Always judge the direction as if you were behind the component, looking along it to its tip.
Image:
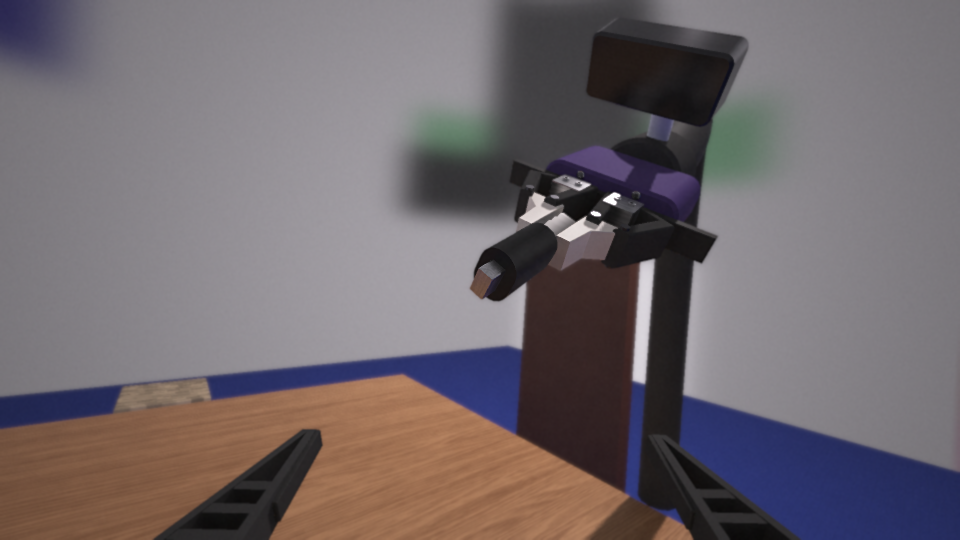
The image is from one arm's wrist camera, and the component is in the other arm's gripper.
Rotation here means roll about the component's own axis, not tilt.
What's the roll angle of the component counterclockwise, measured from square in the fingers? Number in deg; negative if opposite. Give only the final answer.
14
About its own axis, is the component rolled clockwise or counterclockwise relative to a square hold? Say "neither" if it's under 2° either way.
counterclockwise
